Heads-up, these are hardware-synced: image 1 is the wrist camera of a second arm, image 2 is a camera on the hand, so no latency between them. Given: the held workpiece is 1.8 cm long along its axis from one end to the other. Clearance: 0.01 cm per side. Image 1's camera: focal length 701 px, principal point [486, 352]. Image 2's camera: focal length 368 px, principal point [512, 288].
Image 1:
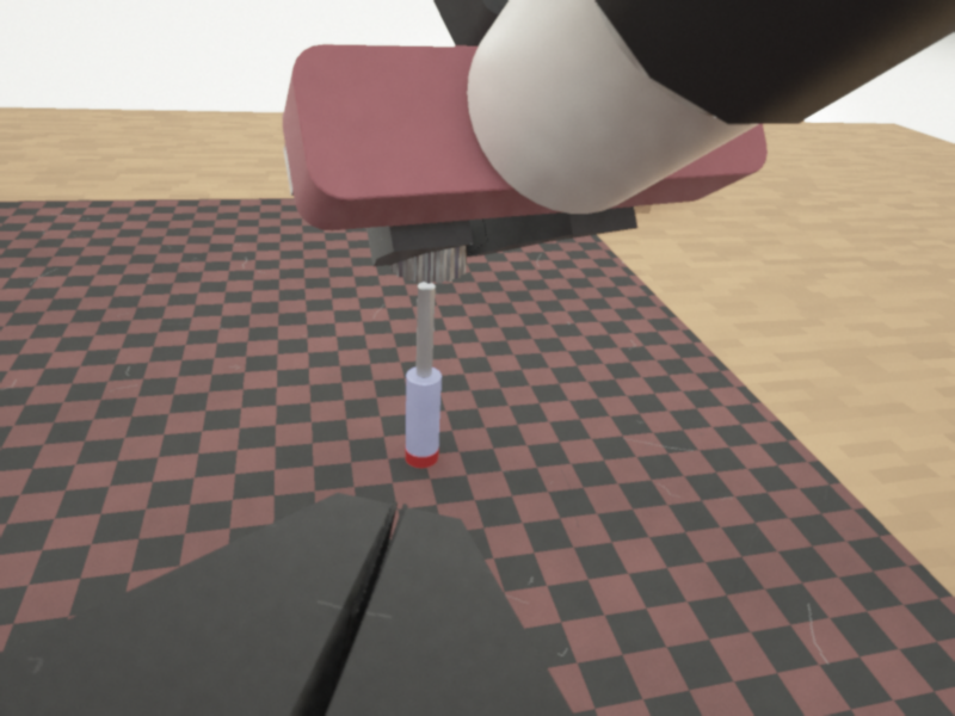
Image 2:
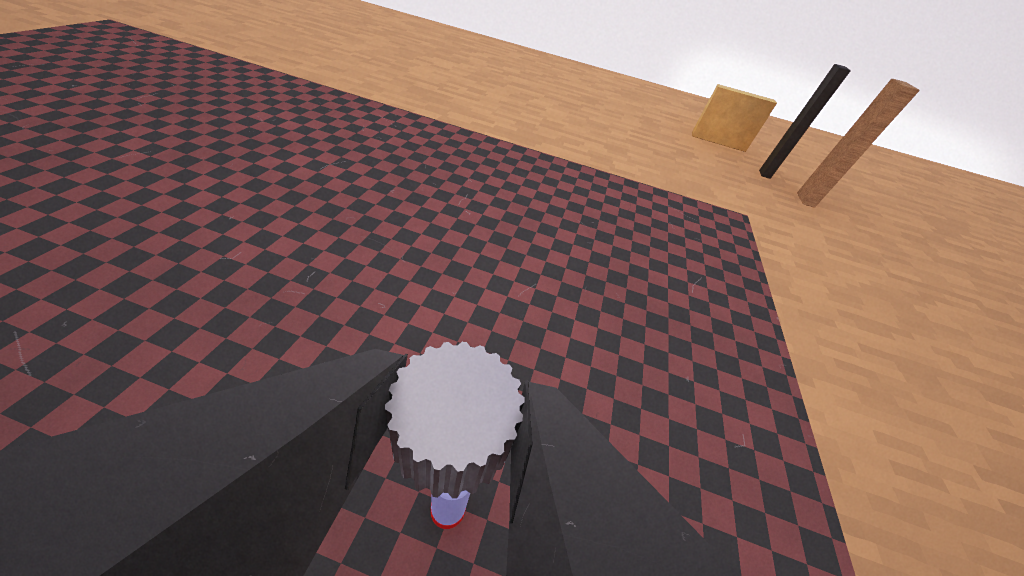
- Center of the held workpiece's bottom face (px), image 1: [428, 267]
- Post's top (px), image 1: [426, 285]
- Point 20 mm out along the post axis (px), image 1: [427, 237]
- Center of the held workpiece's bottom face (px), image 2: [452, 433]
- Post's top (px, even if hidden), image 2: [461, 428]
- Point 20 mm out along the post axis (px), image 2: [467, 393]
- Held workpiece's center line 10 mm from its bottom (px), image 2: [455, 415]
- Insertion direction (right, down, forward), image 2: [-0.17, 0.68, 0.71]
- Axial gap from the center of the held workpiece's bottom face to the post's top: 10.4 mm
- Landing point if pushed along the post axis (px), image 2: [450, 448]
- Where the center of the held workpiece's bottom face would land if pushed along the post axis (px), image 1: [427, 292]
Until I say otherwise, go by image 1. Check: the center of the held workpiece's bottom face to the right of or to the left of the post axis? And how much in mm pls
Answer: 0.5 mm right
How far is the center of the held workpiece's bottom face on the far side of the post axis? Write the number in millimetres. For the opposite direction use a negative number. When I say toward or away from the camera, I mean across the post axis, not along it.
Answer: -6.2
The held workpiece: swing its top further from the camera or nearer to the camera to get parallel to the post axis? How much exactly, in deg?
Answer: 0 degrees
